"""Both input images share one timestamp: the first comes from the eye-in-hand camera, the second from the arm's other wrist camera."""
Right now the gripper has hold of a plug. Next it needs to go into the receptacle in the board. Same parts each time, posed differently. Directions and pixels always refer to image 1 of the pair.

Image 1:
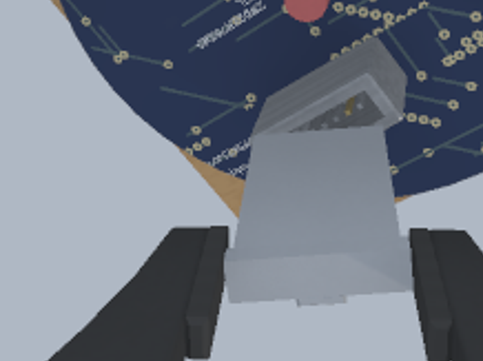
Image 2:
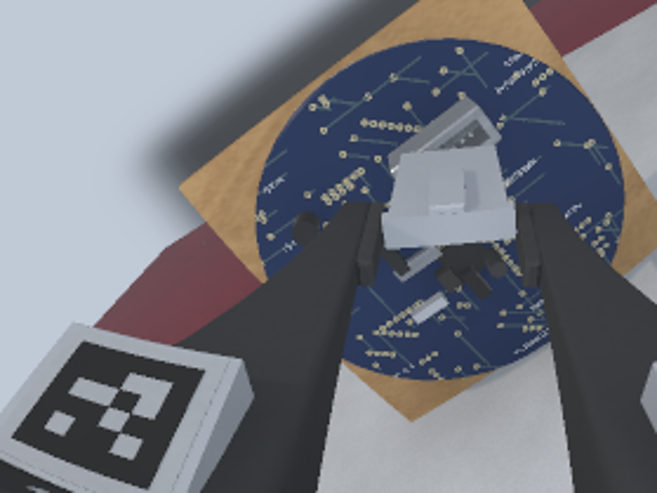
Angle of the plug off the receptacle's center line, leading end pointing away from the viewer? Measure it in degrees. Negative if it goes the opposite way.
+7

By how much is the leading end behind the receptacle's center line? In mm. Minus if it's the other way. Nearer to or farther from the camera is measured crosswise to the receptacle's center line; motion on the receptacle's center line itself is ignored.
0

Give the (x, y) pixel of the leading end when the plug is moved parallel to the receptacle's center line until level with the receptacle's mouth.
(323, 131)

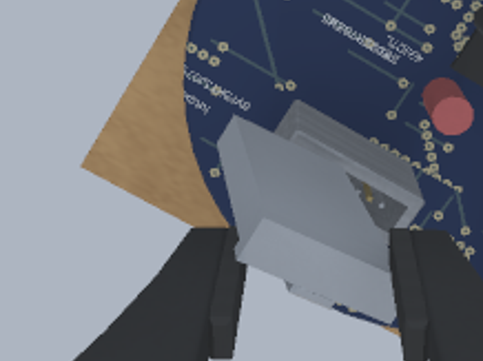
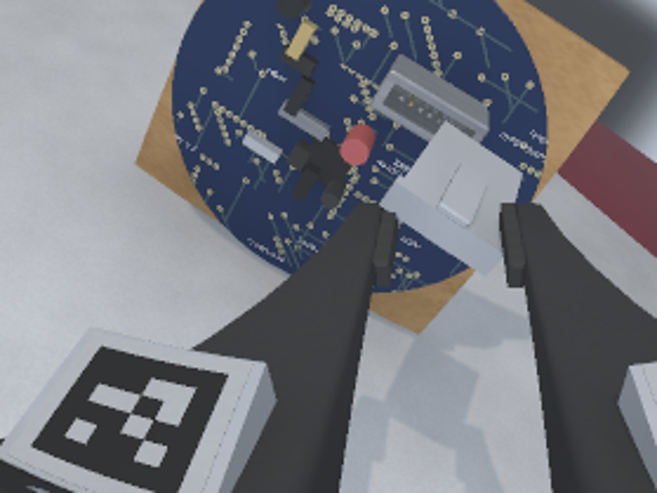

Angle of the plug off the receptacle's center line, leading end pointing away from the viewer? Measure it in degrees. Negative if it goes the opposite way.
-2

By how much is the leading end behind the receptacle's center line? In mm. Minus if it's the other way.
-7

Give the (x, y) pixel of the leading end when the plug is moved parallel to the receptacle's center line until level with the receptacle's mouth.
(280, 148)
